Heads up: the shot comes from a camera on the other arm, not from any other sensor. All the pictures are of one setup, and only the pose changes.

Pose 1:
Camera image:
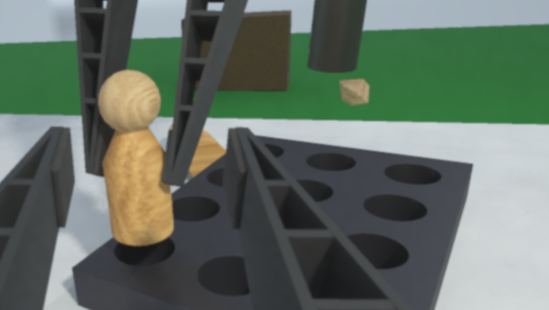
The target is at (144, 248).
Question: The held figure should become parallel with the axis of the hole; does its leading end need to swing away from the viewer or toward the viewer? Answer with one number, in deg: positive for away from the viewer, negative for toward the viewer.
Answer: 0
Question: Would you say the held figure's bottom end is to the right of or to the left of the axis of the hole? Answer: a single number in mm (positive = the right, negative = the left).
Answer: 0
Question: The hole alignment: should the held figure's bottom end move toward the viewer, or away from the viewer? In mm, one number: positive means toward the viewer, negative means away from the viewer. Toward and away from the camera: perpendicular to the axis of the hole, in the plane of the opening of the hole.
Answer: 0
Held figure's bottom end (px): (142, 229)

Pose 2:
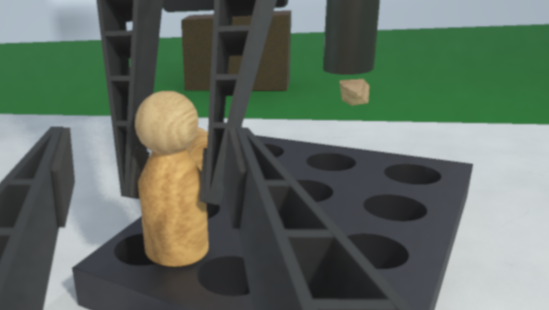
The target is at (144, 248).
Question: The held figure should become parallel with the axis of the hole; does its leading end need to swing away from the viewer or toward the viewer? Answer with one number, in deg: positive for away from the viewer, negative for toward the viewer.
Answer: -2
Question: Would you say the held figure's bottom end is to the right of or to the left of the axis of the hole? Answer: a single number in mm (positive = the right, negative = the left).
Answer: 13
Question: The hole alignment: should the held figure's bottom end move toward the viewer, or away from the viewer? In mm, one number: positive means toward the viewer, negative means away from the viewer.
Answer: -5
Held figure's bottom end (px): (176, 248)

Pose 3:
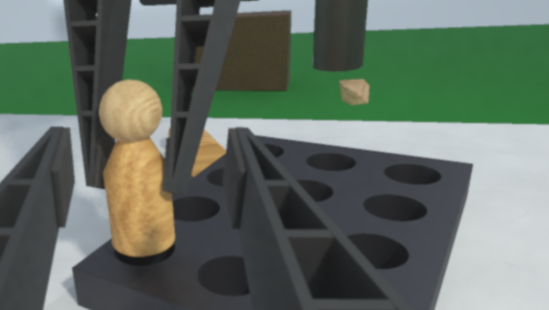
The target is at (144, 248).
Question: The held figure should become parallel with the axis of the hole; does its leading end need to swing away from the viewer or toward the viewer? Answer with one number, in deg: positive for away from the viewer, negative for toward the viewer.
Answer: 0
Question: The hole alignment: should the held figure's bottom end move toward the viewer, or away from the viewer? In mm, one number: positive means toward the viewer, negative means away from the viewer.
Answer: -3
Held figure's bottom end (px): (143, 239)

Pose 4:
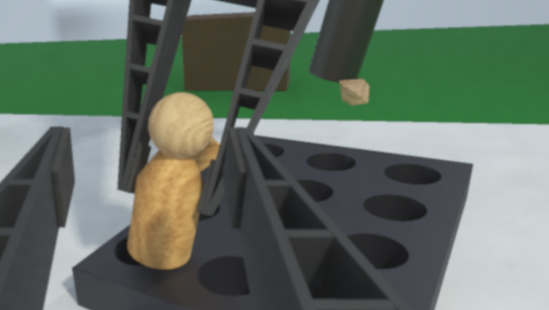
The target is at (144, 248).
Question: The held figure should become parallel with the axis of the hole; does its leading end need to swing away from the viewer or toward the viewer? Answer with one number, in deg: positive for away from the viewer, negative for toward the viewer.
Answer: -6
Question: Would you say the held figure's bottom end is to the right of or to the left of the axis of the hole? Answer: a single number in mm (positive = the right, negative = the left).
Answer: 6
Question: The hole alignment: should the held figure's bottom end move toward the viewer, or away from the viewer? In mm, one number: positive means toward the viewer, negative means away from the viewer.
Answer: -8
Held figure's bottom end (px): (158, 249)
